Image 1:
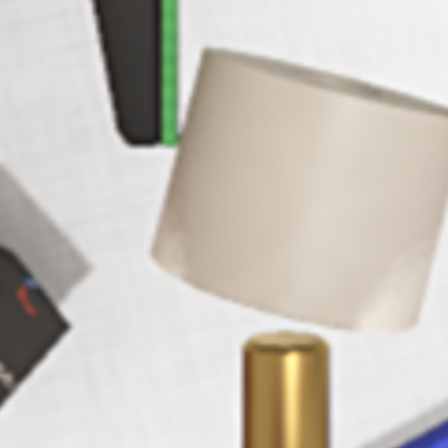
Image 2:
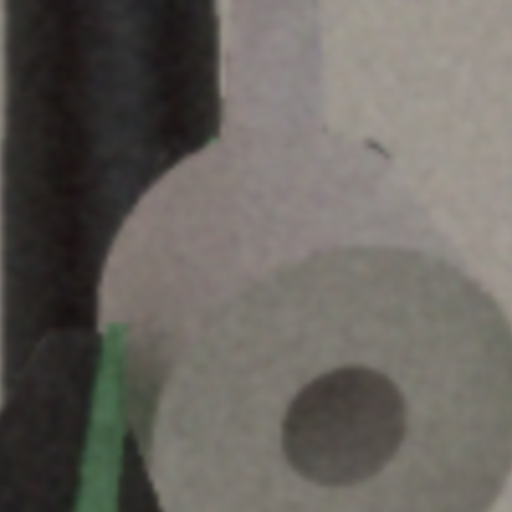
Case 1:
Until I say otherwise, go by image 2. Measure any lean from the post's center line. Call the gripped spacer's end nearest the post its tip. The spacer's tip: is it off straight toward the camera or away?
Toward, by 1.9°.
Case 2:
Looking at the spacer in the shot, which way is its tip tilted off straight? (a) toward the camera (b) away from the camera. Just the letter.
a
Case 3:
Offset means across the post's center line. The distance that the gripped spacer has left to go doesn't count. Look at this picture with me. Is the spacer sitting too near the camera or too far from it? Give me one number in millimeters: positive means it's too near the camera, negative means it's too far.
+4.2 mm
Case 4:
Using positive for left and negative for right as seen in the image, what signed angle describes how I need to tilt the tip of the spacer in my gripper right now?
-14.4°
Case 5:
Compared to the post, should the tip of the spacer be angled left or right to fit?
Right.
